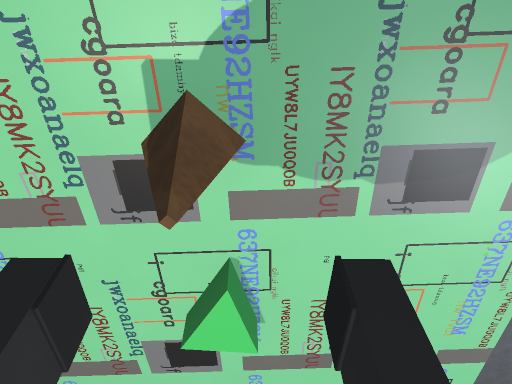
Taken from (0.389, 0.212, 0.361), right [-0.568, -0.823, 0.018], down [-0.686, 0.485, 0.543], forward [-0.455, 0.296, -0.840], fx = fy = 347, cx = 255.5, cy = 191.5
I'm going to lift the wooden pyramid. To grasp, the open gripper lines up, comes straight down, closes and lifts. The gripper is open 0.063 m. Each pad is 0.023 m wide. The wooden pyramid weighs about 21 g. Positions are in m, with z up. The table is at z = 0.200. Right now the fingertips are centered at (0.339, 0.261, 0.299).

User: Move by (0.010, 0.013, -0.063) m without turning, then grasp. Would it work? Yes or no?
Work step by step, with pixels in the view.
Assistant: Open fingertips: (104, 166) and (259, 168)
Their height above the table: 0.035 m
Way in: clear.
The fingers overlap it by 0.030 m from their tips.
Width at the pads: 0.027 m
Once gripped, the pads press on it about 20° from head-on.
Weight: about 21 g
Center of mass: (188, 159), 0.002 m horizontally from the middle of where it's gripped
The pads can hold that.
Answer: Yes

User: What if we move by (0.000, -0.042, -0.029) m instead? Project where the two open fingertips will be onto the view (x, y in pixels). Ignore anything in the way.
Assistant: (221, 151) and (436, 154)

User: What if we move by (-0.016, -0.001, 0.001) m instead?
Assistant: (130, 321) and (359, 321)

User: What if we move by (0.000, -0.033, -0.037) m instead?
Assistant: (200, 153) and (396, 156)

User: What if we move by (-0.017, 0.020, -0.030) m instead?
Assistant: (115, 272) and (286, 272)

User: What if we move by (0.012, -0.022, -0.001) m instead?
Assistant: (106, 214) and (386, 216)

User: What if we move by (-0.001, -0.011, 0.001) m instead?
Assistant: (114, 274) and (370, 275)

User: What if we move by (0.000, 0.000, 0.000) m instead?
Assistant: (82, 287) and (328, 288)
